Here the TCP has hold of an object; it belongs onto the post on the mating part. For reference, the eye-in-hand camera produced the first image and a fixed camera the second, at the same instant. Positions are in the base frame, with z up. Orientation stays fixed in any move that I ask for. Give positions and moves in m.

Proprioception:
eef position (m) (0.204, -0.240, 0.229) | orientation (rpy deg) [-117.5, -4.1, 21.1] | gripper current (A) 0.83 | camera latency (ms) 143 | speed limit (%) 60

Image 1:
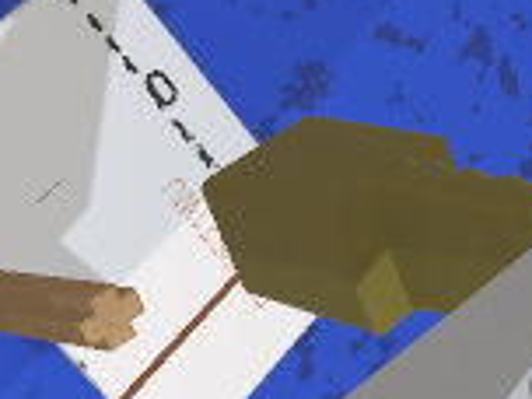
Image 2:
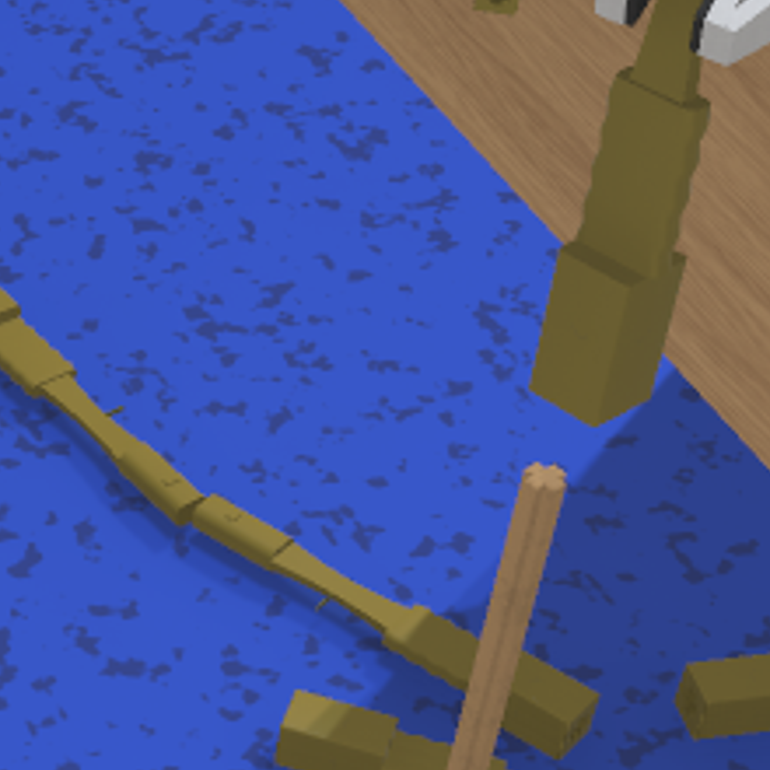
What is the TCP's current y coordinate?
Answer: -0.240 m
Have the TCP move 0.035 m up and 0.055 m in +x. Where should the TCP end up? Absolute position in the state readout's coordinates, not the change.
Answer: (0.259, -0.240, 0.264)
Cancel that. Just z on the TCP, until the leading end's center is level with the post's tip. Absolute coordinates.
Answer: (0.204, -0.240, 0.206)
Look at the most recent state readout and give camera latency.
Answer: 143 ms
